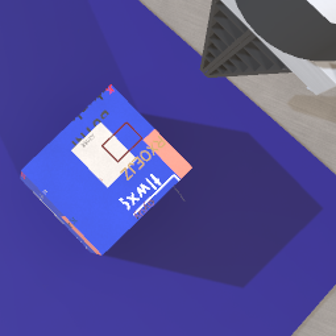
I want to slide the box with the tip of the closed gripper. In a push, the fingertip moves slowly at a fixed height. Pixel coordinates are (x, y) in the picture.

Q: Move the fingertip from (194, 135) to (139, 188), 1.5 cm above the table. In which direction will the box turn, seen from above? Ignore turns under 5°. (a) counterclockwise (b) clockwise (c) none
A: b
